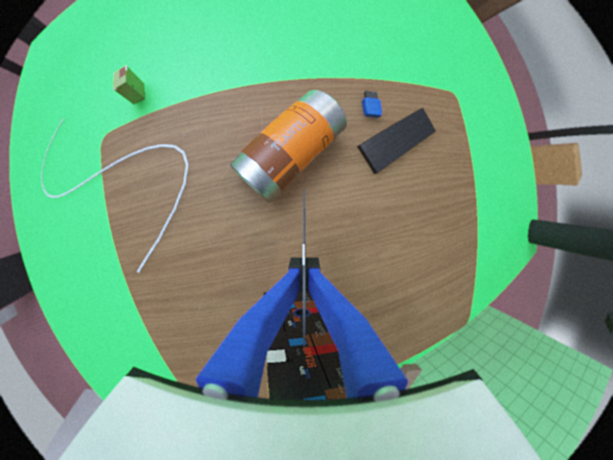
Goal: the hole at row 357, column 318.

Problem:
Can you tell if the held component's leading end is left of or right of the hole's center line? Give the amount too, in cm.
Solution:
Left, 0.9 cm
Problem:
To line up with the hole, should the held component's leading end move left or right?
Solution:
Right
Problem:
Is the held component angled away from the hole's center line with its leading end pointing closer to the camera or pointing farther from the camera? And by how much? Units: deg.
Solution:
Closer, 29 degrees
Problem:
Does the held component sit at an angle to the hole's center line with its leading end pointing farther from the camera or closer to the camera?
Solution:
Closer
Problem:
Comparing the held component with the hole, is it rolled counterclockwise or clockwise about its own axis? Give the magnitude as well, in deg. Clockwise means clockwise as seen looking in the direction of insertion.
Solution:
Clockwise, 11 degrees
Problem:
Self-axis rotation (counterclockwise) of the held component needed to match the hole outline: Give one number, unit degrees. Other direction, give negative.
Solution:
11
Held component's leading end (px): (304,339)
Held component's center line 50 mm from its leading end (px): (304,260)
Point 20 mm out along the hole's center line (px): (319,332)
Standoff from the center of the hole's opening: 1.6 cm
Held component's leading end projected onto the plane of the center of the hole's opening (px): (304,357)
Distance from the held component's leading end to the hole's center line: 0.9 cm
